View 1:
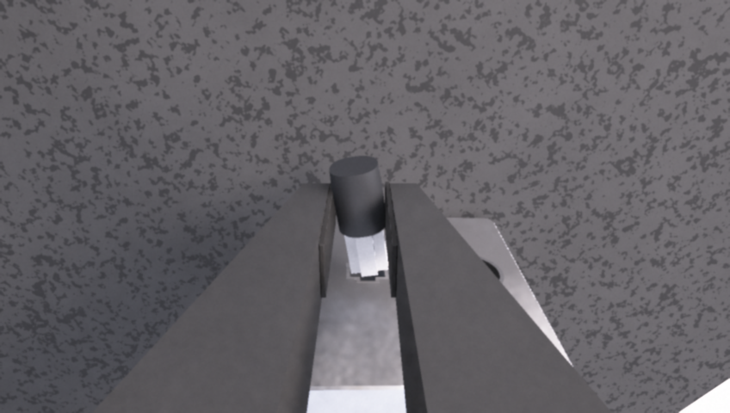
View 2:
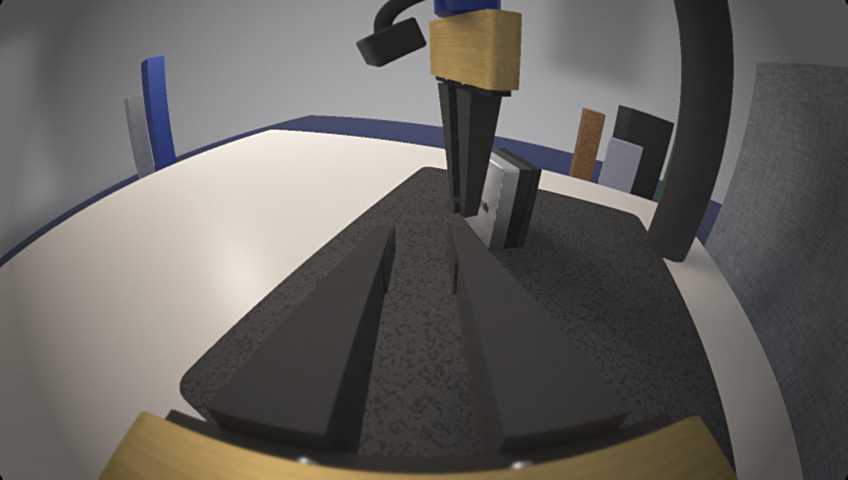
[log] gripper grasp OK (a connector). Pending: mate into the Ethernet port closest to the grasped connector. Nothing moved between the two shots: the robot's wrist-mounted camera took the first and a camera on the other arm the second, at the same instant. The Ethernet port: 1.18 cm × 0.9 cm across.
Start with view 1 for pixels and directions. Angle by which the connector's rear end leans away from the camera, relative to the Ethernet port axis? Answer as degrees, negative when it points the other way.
-1
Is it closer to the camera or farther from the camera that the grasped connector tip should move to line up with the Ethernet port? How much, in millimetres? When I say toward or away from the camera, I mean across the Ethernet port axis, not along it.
8 mm farther
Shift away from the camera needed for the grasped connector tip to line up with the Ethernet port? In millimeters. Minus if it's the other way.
8
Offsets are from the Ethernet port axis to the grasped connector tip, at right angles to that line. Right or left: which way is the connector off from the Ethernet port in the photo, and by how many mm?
Right, 1 mm
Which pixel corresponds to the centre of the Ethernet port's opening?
[367, 271]
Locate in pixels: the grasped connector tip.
[369, 265]
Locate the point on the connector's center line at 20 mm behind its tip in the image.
[360, 211]
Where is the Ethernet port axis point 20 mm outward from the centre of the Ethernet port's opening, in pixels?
[370, 220]
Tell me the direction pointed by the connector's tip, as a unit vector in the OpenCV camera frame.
[0.14, 0.87, 0.47]
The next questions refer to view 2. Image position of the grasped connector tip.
[480, 201]
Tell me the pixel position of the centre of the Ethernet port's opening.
[485, 207]
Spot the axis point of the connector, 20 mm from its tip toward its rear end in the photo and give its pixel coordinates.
[463, 204]
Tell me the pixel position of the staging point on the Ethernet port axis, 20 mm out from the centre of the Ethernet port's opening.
[468, 208]
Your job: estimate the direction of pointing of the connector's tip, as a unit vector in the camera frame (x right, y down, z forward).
[0.90, -0.19, 0.40]
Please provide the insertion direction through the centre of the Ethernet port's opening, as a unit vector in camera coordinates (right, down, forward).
[0.96, -0.09, 0.26]
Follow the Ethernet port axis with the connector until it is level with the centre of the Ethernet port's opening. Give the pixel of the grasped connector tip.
[486, 201]
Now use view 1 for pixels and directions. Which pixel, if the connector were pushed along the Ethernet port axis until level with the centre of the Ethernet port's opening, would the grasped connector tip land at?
[368, 284]
